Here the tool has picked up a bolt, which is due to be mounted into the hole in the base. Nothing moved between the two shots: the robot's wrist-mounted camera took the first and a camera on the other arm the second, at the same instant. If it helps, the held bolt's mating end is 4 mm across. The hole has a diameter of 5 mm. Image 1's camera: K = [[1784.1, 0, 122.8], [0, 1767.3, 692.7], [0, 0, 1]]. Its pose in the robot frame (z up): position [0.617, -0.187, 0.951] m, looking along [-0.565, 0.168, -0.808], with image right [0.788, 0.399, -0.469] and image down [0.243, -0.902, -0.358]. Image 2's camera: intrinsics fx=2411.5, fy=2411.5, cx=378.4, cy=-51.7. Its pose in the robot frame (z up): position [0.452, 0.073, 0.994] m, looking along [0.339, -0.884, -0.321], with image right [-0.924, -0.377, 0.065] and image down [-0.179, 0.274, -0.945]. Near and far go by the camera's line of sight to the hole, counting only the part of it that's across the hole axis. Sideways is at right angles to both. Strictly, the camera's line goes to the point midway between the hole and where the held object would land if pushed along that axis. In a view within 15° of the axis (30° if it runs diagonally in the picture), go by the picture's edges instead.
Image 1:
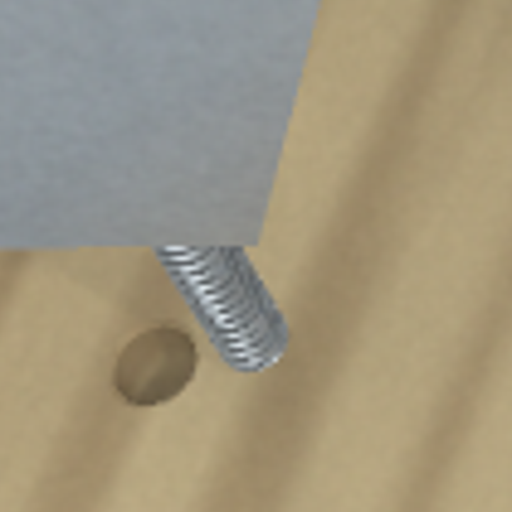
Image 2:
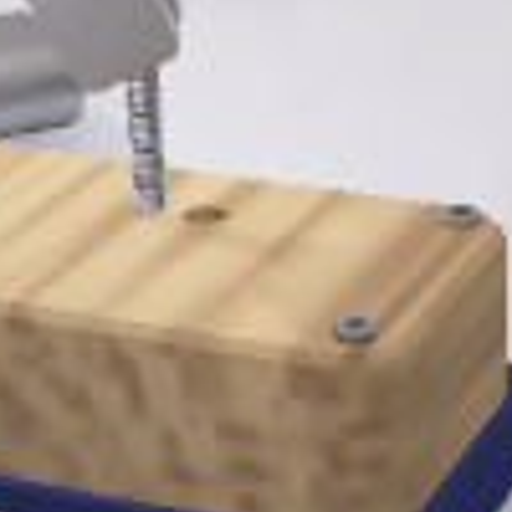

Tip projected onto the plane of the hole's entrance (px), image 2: (149, 213)
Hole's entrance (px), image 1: (152, 362)
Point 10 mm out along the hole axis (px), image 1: (79, 266)
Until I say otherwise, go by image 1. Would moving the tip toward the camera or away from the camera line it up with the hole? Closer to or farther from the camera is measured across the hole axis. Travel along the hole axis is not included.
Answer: Away
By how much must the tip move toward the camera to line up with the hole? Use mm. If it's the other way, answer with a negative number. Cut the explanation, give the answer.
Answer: -4
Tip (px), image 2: (149, 206)
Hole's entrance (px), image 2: (205, 213)
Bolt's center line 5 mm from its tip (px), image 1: (224, 291)
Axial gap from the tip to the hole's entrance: 1 mm
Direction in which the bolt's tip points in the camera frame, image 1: [0.39, 0.38, 0.84]
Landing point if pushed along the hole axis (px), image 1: (261, 351)
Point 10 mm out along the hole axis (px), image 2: (201, 131)
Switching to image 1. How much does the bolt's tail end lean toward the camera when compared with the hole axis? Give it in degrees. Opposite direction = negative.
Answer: -3
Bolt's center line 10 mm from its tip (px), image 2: (144, 125)
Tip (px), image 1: (256, 344)
